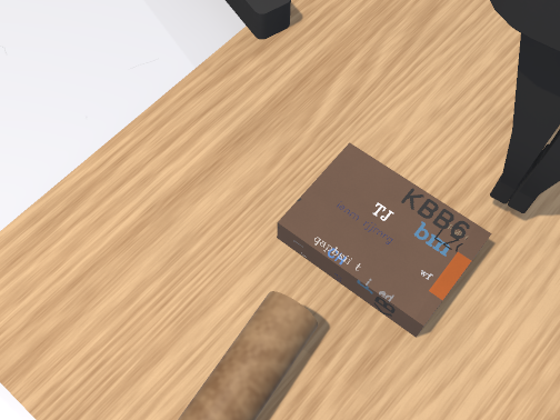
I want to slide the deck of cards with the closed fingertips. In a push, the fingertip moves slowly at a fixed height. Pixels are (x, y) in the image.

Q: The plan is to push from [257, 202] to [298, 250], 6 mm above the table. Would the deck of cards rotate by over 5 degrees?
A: Yes
